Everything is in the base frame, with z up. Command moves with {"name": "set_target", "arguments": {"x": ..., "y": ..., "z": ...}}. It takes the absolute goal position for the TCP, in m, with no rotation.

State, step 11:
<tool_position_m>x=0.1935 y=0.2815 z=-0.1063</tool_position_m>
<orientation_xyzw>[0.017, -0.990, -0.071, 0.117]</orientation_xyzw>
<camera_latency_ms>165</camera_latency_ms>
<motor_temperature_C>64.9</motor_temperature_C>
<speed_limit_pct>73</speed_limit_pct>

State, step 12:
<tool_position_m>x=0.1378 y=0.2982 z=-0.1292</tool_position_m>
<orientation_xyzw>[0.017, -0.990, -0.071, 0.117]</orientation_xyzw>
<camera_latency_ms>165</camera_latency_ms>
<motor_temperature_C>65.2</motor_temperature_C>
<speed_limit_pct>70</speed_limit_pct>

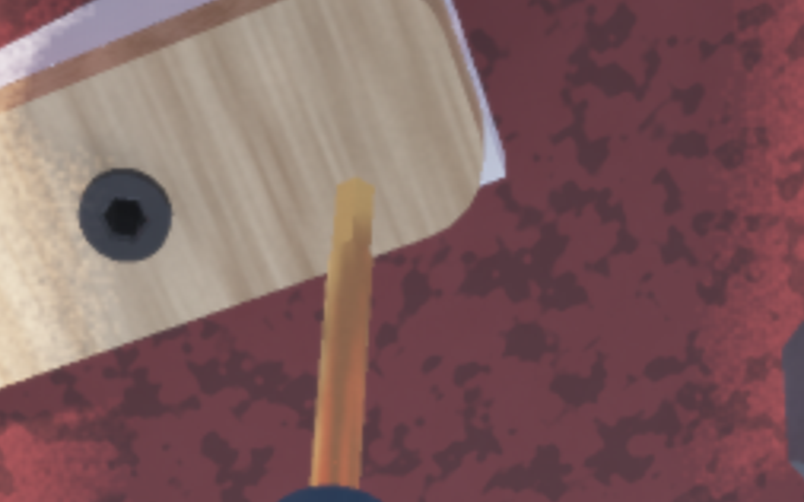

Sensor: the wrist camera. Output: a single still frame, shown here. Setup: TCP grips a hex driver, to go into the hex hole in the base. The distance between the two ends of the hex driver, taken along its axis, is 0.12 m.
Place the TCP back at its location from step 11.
{"name": "set_target", "arguments": {"x": 0.1935, "y": 0.2815, "z": -0.1063}}
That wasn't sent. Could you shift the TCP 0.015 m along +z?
{"name": "set_target", "arguments": {"x": 0.1378, "y": 0.2982, "z": -0.1142}}
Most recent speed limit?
70%
